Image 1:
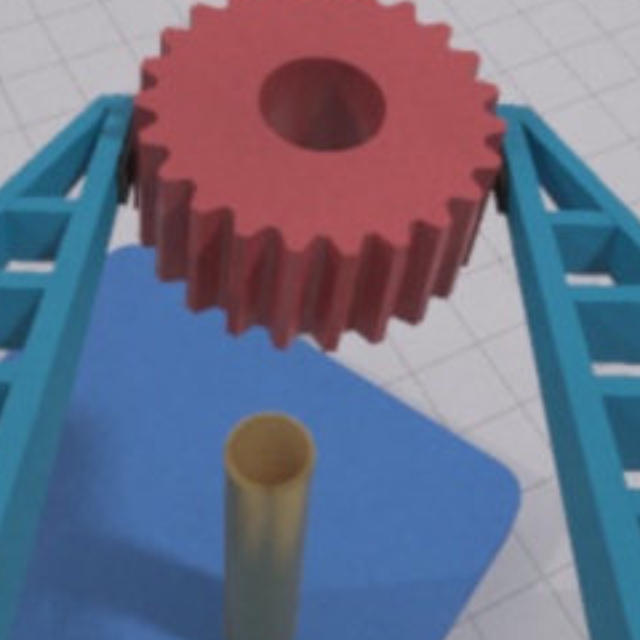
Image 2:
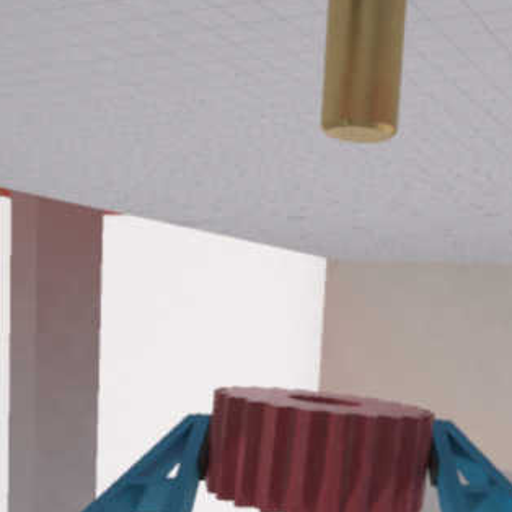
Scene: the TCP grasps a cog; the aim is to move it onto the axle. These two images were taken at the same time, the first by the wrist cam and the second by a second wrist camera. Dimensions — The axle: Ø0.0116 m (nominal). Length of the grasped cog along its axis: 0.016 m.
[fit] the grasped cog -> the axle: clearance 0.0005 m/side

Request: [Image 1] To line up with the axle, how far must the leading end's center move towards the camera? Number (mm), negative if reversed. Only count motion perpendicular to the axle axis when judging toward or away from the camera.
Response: 7.0

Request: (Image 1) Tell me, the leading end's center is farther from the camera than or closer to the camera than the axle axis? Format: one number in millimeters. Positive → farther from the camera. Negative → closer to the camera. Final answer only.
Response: 7.0

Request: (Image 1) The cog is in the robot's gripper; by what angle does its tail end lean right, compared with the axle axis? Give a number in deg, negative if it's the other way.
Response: 3

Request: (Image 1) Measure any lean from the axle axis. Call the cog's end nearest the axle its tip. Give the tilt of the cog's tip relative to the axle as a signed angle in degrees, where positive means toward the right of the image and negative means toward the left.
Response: -3°

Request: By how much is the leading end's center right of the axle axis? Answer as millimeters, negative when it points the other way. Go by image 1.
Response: 2.3
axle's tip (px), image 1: (270, 449)
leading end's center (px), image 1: (306, 206)
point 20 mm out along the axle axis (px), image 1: (274, 365)
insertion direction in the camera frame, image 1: [-0.07, 0.66, 0.75]
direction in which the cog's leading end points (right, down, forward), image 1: [-0.12, 0.66, 0.74]
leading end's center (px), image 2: (324, 400)
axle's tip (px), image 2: (358, 135)
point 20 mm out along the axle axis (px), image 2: (349, 270)
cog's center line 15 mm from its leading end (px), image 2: (315, 488)
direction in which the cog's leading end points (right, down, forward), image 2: [0.11, -0.98, -0.13]
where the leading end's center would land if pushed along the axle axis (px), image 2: (341, 144)
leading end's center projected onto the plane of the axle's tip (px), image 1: (291, 401)

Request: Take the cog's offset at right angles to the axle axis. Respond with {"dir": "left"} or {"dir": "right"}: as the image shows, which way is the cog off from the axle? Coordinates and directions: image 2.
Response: {"dir": "left"}

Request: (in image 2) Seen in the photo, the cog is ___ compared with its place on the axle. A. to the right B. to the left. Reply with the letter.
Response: B

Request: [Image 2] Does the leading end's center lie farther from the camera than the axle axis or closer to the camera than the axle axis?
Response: farther
